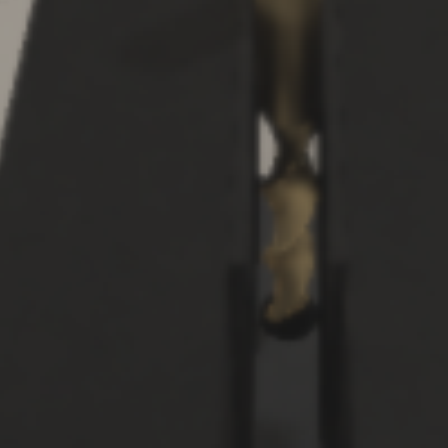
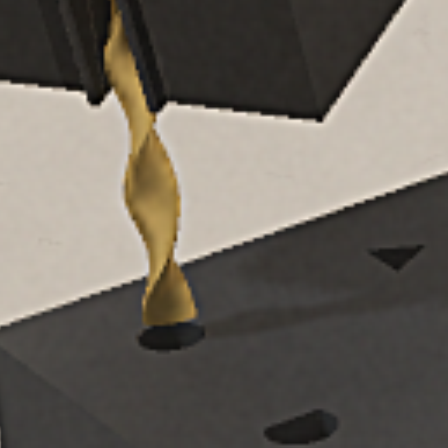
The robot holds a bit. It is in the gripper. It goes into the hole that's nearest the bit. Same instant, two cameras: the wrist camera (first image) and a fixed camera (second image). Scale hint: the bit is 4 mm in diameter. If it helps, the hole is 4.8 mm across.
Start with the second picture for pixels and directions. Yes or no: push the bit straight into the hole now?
Yes. It's lined up and straight, so slide it straight in.
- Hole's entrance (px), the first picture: (288, 314)
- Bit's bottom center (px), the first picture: (287, 305)
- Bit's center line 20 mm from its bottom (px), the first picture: (287, 173)
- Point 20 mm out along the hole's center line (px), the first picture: (289, 185)
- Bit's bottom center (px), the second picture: (169, 318)
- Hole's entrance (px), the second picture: (171, 334)
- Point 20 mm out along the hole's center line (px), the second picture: (134, 77)
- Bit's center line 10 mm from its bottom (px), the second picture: (150, 191)
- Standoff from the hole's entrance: 1.4 mm
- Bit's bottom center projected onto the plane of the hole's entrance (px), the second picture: (171, 335)
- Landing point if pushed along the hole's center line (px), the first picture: (287, 313)
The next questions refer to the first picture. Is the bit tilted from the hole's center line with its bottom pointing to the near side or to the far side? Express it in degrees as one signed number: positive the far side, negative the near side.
0
